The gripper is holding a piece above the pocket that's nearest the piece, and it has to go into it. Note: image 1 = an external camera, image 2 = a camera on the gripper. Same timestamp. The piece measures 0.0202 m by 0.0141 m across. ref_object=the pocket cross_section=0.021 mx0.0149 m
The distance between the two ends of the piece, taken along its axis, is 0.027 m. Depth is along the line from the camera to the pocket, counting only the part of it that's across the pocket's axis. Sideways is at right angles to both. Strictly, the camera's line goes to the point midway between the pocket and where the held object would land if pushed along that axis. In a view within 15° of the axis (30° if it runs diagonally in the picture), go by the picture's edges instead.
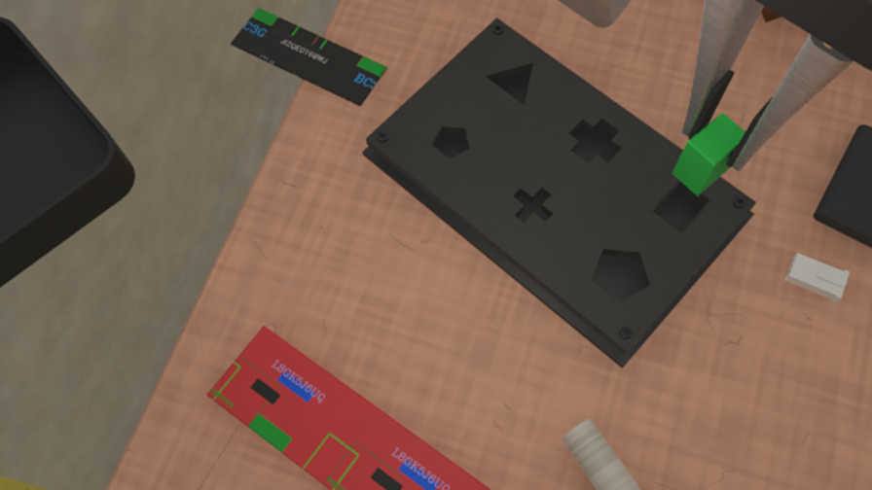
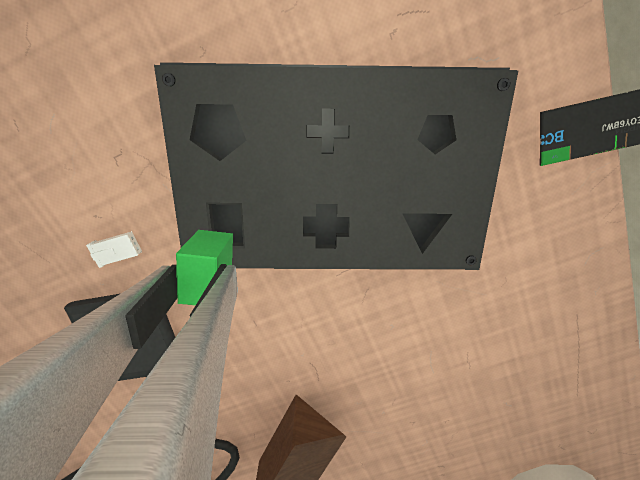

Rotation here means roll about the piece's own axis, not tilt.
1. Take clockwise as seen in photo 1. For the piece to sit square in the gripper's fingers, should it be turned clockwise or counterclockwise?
counterclockwise

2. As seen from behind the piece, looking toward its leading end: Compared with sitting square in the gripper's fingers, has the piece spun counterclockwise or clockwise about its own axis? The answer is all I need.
clockwise
